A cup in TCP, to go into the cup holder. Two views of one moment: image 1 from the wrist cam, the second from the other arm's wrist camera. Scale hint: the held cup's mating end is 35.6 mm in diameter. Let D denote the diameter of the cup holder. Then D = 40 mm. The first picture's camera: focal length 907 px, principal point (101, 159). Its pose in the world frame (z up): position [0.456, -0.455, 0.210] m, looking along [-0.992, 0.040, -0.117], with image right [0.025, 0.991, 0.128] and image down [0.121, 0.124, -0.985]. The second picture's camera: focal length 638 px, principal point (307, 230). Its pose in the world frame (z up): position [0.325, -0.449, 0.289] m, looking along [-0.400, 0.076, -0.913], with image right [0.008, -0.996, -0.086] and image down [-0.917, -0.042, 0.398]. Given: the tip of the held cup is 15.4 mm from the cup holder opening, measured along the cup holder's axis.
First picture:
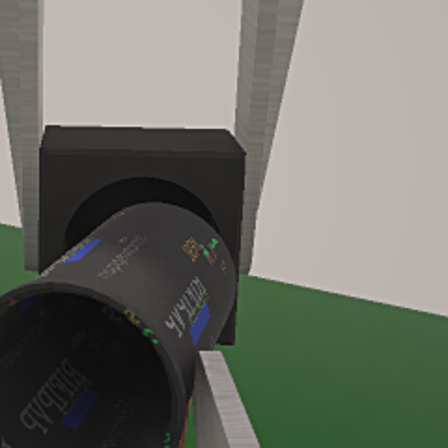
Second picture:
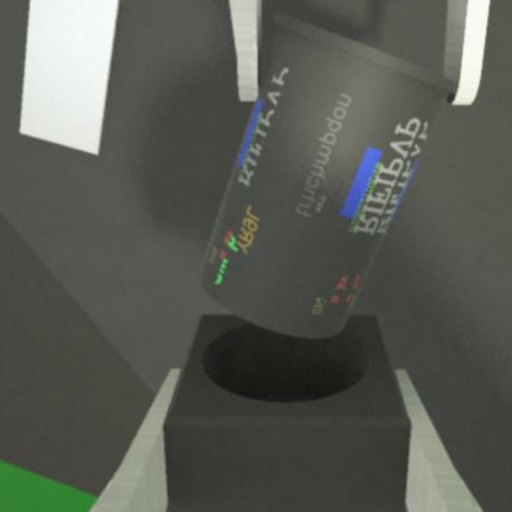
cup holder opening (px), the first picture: (142, 255)
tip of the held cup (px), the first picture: (159, 276)
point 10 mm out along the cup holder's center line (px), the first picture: (144, 268)
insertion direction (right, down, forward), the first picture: [-0.01, -0.22, 0.98]
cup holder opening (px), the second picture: (286, 355)
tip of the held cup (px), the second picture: (272, 296)
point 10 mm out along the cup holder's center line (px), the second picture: (286, 318)
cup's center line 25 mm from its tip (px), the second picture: (310, 198)
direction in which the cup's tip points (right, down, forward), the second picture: [-0.35, 0.90, 0.26]
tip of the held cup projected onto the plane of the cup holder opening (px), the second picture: (272, 355)
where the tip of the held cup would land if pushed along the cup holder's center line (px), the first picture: (155, 255)
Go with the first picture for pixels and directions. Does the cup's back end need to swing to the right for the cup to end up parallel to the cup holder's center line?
yes
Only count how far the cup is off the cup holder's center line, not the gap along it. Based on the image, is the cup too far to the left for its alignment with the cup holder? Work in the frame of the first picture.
No
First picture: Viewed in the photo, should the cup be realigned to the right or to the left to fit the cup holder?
Left
